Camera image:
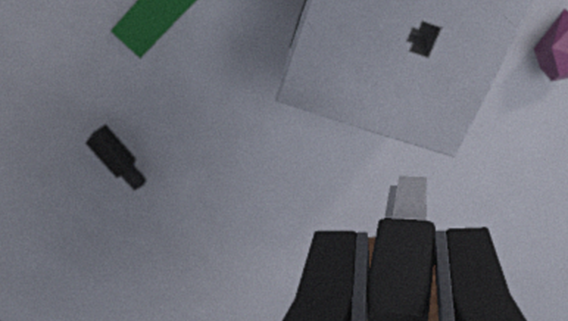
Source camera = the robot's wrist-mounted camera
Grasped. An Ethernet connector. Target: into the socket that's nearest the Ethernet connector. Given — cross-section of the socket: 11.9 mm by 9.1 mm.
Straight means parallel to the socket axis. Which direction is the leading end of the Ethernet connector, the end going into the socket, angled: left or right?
right
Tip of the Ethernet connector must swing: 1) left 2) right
1
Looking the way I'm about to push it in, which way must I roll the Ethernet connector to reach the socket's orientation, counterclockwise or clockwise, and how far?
Clockwise, 22°.
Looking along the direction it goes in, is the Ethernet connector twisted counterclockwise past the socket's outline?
Yes.
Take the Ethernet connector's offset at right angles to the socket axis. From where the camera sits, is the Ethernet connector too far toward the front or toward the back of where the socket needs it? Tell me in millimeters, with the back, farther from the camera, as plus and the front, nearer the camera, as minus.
+3.0 mm
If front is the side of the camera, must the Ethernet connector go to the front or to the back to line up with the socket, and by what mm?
To the front, 3.0 mm.
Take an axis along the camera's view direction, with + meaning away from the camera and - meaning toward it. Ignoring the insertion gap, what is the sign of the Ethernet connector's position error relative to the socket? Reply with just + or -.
+
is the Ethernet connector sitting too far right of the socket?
no
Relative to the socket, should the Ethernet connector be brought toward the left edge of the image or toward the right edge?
It should be brought toward the right edge.
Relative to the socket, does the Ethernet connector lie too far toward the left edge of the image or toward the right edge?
It lies too far toward the left edge.
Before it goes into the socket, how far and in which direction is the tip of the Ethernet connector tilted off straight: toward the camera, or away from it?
5° toward the camera
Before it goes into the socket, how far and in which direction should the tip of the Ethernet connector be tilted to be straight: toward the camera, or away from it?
5° away from the camera
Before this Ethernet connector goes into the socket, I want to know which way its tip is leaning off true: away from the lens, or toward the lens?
Toward the lens
